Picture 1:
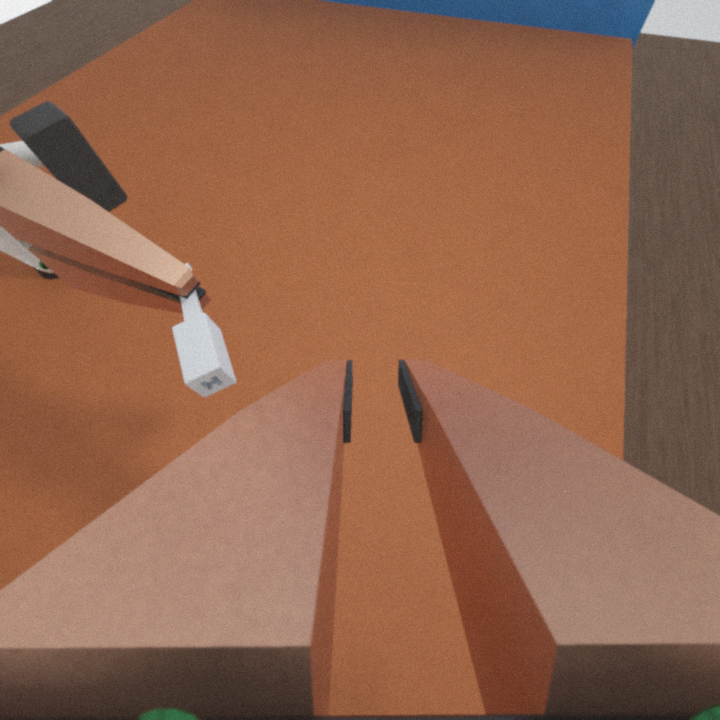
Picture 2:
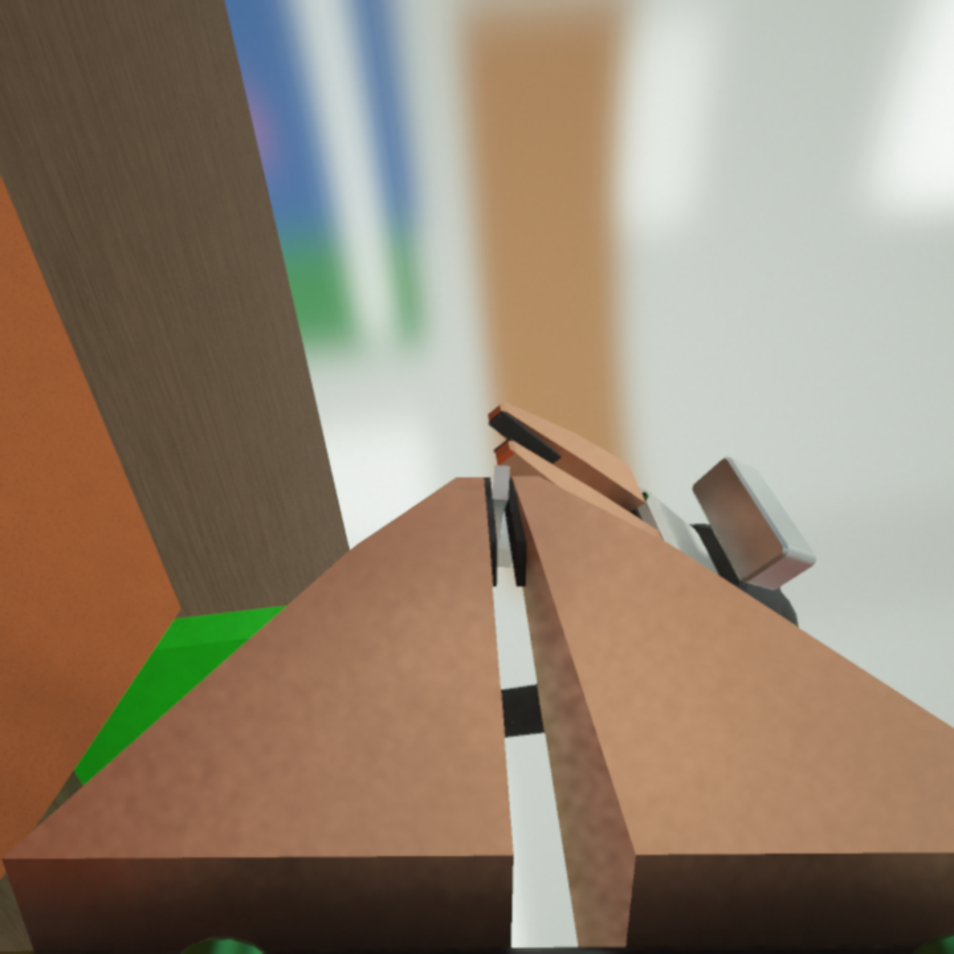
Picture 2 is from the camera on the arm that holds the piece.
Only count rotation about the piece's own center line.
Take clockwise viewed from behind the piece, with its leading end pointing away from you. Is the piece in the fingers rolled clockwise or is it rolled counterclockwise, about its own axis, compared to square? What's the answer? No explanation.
clockwise
